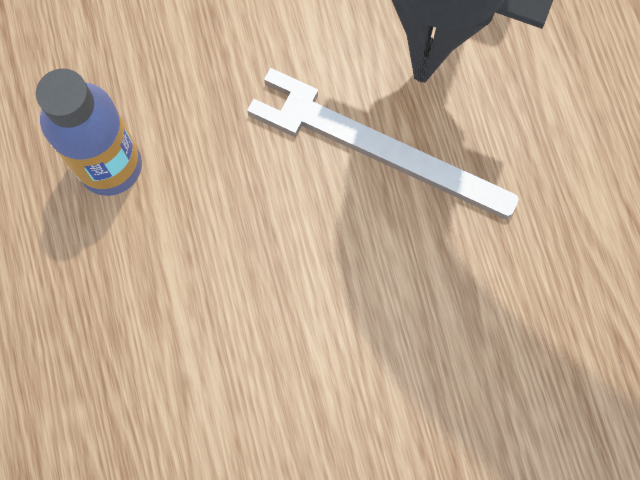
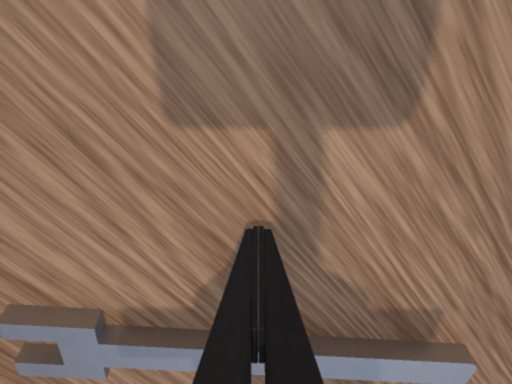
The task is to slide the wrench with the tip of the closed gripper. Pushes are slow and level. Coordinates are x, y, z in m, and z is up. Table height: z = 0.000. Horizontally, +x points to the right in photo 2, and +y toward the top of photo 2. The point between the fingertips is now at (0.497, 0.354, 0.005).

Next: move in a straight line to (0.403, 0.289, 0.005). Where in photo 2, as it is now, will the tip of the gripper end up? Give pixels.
(36, 357)

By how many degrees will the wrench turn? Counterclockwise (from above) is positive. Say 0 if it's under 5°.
16
